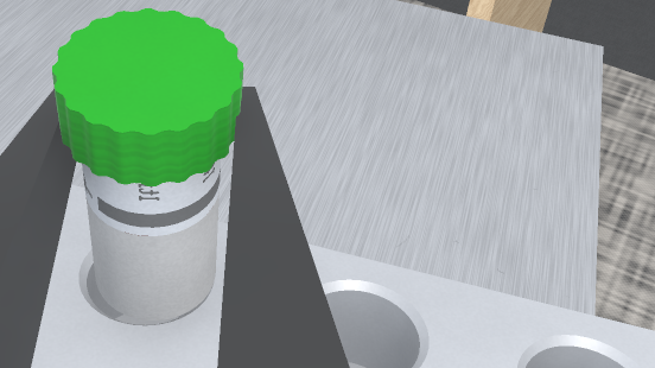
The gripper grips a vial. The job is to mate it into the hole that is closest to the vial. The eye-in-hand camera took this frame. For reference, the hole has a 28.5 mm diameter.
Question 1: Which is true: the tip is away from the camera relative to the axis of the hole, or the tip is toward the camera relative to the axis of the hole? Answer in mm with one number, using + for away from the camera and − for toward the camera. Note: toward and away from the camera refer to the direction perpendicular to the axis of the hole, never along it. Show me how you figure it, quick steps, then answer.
Tip at (156, 272), hole at (147, 274)
Gap along the axis ≈ 4.3 mm
Pushed straight in, it lands at (155, 284)
Its miss has a component of 10.8 px toward the camera
Scale that way ≈ 3.06 px/mm
Offset = 10.8 / 3.06 = 3.5 mm
So: -3.5
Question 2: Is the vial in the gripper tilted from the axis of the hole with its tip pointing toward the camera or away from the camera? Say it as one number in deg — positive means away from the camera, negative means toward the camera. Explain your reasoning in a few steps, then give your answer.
If it were straight, the vial would be seen about 45° from end-on
It's seen about 36° from end-on
Its upper end leans 45 - 36 = 9° toward the camera, so its tip points away from the camera
So: 9
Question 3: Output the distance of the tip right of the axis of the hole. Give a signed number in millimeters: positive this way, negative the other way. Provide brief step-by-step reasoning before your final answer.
Tip at (156, 272), hole at (147, 274)
Gap along the axis ≈ 4.3 mm
Pushed straight in, it lands at (155, 284)
Its miss has a component of 8.7 px right
Scale that way ≈ 4.26 px/mm
Offset = 8.7 / 4.26 = 2.0 mm
So: 2.0
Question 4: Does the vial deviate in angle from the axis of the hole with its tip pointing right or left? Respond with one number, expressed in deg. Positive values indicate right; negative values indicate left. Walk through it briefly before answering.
Tip at (156, 272)
50 mm back along its center line: (150, 118)
If it were straight, that would be at (158, 93)
The difference has a component of 7.6 px left
At about 5.13 px/mm, that's 7.6 / 5.13 = 1.5 mm
Its upper end leans asin(1.5 / 50) = 2° that way, so its tip points right
So: 2
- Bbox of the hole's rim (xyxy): [86, 233, 206, 319]
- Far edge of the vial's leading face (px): (156, 229)
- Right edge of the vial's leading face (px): (209, 270)
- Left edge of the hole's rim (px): (86, 274)
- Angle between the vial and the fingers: 82°
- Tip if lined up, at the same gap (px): (147, 261)
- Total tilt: 9°
